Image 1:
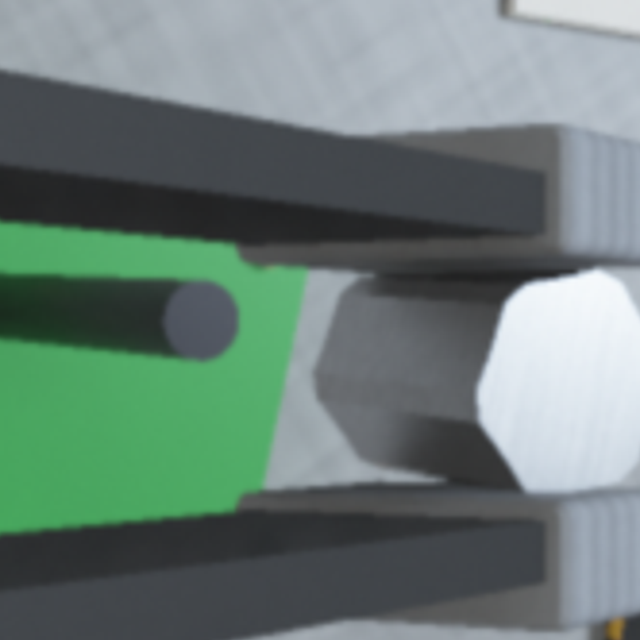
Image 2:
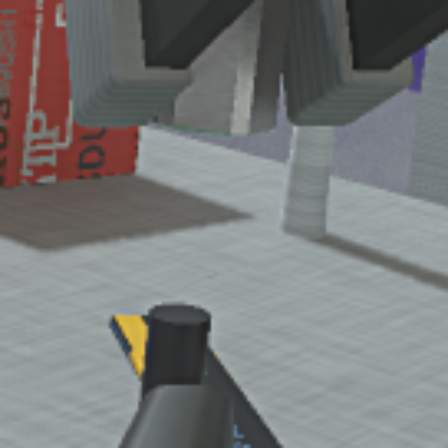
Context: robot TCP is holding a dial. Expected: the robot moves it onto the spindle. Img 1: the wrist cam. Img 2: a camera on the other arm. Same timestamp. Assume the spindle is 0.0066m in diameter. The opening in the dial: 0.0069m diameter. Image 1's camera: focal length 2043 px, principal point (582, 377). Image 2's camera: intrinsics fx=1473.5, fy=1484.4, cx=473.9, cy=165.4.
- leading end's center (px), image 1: (401, 366)
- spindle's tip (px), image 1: (202, 320)
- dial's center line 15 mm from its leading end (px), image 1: (520, 379)
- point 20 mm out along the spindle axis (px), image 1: (323, 329)
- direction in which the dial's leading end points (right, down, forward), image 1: [-0.61, -0.07, 0.79]
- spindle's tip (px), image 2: (180, 313)
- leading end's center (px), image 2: (203, 122)
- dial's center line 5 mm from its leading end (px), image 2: (208, 76)
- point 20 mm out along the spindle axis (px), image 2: (200, 128)
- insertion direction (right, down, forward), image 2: [-0.14, 0.97, 0.19]
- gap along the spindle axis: 19 mm
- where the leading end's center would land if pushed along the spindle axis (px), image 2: (184, 292)
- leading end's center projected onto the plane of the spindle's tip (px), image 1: (281, 354)

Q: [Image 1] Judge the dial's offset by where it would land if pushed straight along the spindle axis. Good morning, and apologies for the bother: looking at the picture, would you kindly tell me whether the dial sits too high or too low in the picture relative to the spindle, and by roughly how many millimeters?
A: Too low, by 2 mm

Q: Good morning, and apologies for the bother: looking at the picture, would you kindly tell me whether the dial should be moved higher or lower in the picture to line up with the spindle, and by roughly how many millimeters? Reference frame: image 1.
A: Higher, by 2 mm

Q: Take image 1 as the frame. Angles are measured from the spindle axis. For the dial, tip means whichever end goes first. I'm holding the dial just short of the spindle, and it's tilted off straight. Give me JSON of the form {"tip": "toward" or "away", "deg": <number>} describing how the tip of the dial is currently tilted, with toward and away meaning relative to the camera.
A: {"tip": "toward", "deg": 2.1}

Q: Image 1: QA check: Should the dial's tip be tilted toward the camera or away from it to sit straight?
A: The tip should be tilted 2.1° away from the camera.

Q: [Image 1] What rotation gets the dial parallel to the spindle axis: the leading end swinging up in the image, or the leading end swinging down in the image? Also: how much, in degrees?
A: 0.6 degrees down

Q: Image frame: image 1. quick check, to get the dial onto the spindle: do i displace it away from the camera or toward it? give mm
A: toward the camera, 7 mm

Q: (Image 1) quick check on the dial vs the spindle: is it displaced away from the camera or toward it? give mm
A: away from the camera, 7 mm
